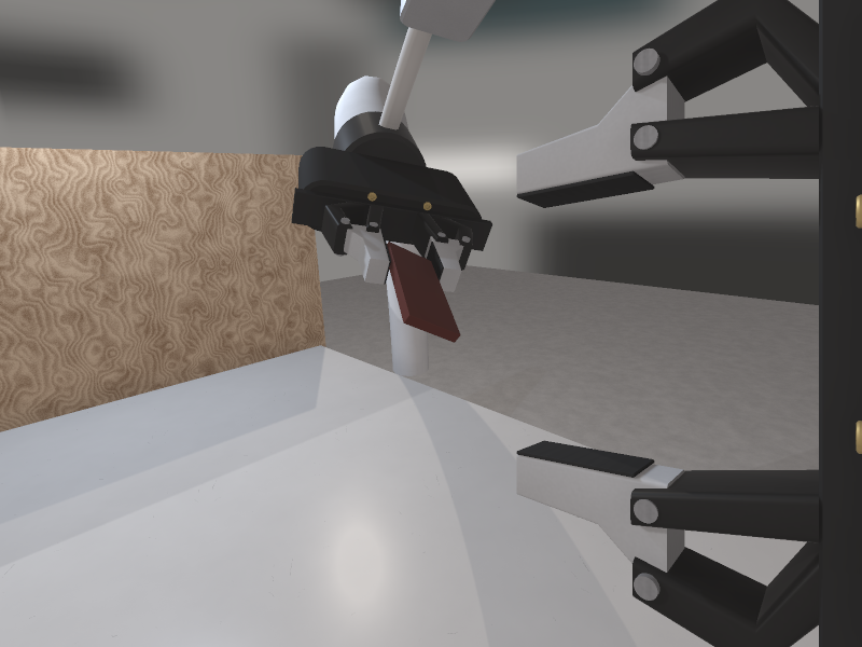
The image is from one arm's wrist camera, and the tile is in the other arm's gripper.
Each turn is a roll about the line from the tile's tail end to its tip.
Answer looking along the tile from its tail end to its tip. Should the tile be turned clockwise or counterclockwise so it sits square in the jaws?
clockwise

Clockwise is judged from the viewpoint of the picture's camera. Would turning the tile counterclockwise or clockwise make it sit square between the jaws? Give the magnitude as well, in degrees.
18.2° counterclockwise

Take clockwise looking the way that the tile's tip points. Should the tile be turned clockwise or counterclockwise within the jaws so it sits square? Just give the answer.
clockwise

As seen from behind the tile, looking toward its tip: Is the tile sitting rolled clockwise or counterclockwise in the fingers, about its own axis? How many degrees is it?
18.2° counterclockwise
